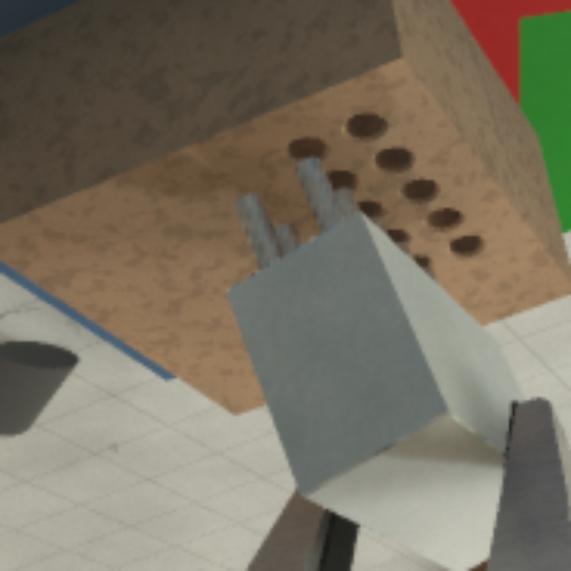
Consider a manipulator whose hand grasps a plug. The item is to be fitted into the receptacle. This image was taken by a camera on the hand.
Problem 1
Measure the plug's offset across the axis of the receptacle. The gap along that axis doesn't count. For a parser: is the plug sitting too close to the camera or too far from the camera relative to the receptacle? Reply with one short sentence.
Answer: It is too close to the camera.
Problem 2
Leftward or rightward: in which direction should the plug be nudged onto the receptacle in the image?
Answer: Rightward
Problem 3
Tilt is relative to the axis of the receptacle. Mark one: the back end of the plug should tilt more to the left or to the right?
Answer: left
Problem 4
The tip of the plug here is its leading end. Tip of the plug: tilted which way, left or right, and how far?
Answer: 12° to the left
